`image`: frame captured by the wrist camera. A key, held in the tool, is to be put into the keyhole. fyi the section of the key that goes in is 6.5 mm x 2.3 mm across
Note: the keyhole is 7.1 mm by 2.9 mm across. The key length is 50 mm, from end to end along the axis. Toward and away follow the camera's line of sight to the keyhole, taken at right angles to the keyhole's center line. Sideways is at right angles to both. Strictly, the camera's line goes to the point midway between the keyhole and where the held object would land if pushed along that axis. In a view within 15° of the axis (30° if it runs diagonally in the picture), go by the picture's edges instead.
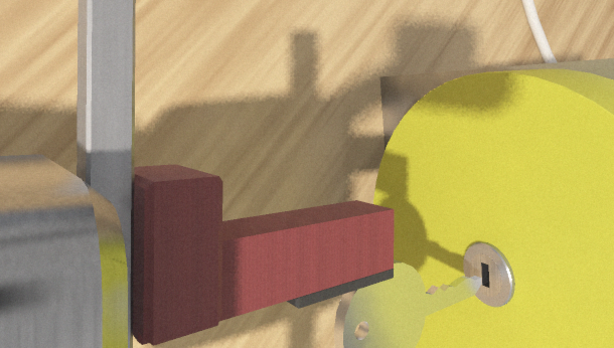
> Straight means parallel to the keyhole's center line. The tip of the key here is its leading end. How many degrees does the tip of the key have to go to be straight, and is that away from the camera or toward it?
8°, toward the camera

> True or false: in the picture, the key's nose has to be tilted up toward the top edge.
True

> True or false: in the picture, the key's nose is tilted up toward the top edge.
False
